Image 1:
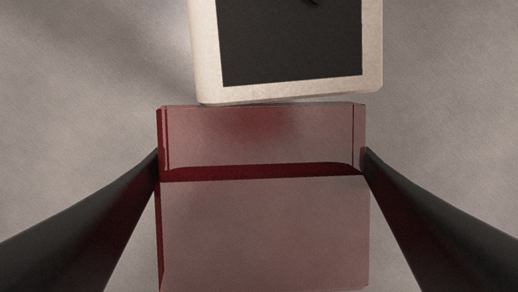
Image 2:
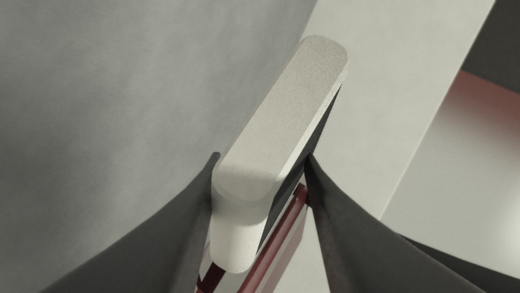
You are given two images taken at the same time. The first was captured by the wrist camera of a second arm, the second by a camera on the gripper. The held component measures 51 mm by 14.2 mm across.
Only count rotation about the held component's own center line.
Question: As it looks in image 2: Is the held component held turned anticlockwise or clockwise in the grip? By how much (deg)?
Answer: 29° clockwise

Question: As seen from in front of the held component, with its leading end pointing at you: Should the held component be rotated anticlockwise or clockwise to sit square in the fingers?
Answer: Clockwise

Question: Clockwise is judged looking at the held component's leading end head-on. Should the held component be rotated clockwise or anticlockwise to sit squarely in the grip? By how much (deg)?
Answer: 29° clockwise
